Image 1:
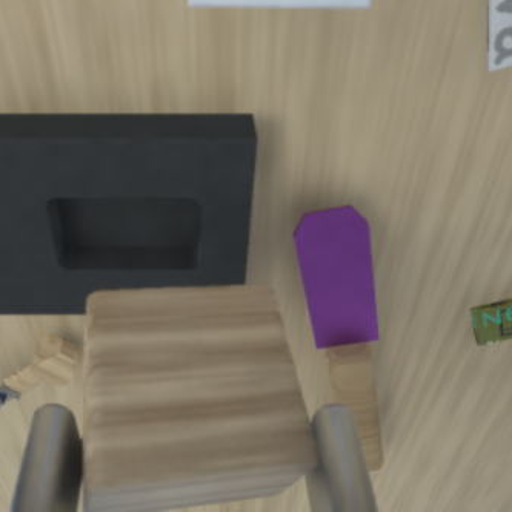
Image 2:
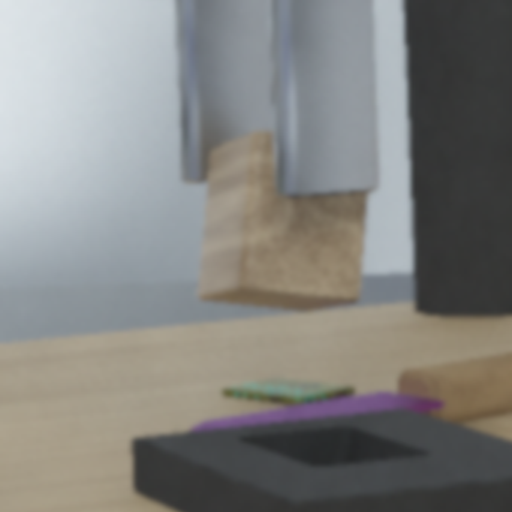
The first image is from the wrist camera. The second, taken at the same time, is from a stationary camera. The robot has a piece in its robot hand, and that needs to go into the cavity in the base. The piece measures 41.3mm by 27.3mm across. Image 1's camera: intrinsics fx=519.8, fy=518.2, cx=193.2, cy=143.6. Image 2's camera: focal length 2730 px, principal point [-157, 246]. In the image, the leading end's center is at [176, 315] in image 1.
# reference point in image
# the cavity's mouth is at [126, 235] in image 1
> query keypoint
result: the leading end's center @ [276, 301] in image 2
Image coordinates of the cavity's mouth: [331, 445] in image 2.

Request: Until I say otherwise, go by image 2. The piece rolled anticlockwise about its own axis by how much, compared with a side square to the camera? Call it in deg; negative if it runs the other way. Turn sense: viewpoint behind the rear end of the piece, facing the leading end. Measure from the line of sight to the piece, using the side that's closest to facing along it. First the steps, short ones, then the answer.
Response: Across its leading end, its midline runs from [219, 295] to [331, 307]
Square to the camera, that would run from [218, 296] to [334, 306]
So it's rolled about 15° anticlockwise
=> 15

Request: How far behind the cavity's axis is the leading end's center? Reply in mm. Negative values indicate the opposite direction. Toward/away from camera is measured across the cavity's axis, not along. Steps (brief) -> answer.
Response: Image 2: leading end at [276, 301], cavity at [331, 445]
Image 1: leading end at [176, 315], cavity at [126, 235]
Let g be the gap along the axis, d the offset away from image 2's camera, and s the offset to the right in image 2
s ≈ -11.0 mm
In image 2 it looks 32.5 mm out along the axis: 0.98 g + 0.18 d = 32.5
In image 1 it looks 14.1 mm across the axis (right is positive): 0.97 d - 0.26 s = 14.1
Solving: g = 31.0 mm, d = 11.6 mm
=> 11.6

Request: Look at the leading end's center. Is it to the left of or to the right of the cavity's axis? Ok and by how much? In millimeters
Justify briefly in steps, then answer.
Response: Leading end at [276, 301], cavity at [331, 445]
Gap along the axis ≈ 30.9 mm
Pushed straight in, it lands at [281, 437]
Its miss has a component of 50.0 px to the left
Scale that way ≈ 4.56 px/mm
Offset = 50.0 / 4.56 = 11.0 mm
=> left, 11.0 mm

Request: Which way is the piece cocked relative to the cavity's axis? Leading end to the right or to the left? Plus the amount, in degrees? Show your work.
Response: Leading end at [276, 301]
20 mm back along its center line: [283, 213]
If it were straight, that would be at [272, 212]
The difference has a component of 11.0 px to the right
At about 4.53 px/mm, that's 11.0 / 4.53 = 2.4 mm
Its rear end leans asin(2.4 / 20) = 7° that way, so its leading end points to the left
=> left, 7°

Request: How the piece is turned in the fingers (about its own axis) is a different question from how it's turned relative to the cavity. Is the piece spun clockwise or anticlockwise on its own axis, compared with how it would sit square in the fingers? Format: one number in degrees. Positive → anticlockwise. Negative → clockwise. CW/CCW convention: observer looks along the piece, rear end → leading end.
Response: -11

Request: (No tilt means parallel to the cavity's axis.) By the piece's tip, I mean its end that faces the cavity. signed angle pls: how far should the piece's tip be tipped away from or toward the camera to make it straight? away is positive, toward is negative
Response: +12°

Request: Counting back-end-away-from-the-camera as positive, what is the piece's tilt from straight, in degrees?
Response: 12 degrees

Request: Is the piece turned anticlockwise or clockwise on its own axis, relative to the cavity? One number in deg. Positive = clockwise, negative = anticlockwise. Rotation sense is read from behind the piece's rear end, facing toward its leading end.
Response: 10

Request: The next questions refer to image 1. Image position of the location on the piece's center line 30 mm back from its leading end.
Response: [194, 461]

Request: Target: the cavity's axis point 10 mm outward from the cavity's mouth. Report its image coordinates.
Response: [122, 262]

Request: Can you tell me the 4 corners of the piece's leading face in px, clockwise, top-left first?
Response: [91, 290], [272, 284], [244, 335], [86, 344]

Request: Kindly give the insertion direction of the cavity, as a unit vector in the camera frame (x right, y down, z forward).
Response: [0.00, -0.57, 0.82]

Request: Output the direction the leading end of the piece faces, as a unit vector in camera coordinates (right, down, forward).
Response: [-0.14, -0.71, 0.69]

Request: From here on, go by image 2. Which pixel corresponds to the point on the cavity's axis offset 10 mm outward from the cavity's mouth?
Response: [330, 401]

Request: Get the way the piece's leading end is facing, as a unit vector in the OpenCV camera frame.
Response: [-0.10, 0.99, -0.09]

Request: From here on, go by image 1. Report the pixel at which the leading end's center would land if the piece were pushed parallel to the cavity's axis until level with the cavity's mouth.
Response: [179, 223]
